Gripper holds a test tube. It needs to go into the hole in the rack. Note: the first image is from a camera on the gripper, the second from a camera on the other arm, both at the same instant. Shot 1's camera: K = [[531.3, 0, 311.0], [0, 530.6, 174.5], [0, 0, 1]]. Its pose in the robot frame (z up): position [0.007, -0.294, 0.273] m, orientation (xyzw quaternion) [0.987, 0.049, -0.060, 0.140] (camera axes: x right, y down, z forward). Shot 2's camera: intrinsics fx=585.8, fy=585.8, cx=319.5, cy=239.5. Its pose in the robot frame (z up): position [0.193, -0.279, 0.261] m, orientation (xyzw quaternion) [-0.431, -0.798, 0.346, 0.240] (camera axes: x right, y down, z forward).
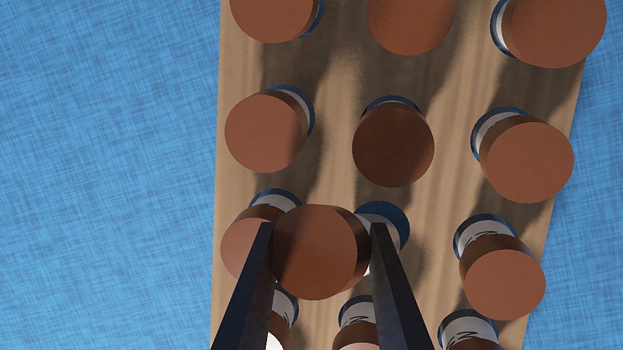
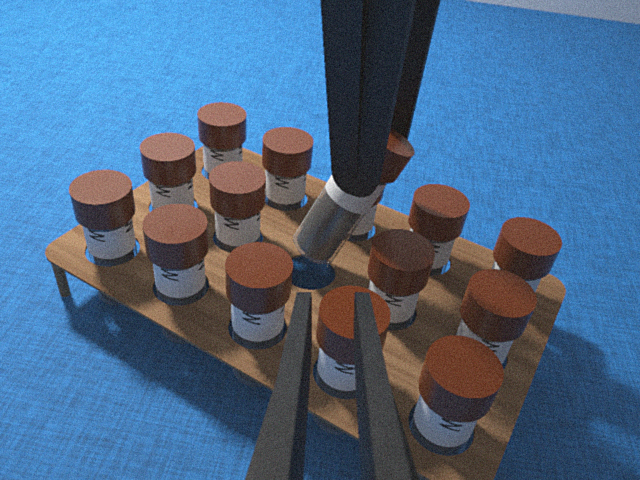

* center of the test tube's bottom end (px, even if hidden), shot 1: (372, 242)
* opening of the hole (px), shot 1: (378, 229)
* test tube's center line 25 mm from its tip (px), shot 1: (353, 245)
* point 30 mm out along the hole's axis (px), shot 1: (377, 261)
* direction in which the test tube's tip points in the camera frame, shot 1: [0.36, 0.08, 0.93]
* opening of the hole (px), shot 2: (309, 271)
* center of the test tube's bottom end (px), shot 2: (312, 248)
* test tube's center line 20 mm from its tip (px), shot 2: (334, 217)
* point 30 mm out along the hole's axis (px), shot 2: (314, 221)
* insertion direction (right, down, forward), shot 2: [-0.08, 0.76, 0.64]
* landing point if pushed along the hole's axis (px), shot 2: (310, 268)
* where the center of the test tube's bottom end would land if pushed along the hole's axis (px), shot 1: (373, 230)

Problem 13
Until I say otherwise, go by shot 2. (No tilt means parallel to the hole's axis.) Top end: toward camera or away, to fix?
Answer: toward

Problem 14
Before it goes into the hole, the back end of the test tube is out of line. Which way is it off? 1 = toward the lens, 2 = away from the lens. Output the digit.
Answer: 2

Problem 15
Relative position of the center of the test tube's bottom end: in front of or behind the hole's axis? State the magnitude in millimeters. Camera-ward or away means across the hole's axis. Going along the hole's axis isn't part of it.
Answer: behind, 2.2 mm

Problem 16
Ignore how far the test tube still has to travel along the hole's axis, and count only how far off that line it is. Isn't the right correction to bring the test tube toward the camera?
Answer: Yes

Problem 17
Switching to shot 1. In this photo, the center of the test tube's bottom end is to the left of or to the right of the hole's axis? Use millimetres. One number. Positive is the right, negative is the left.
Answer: -2.1

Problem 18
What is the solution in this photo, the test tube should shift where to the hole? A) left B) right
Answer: B
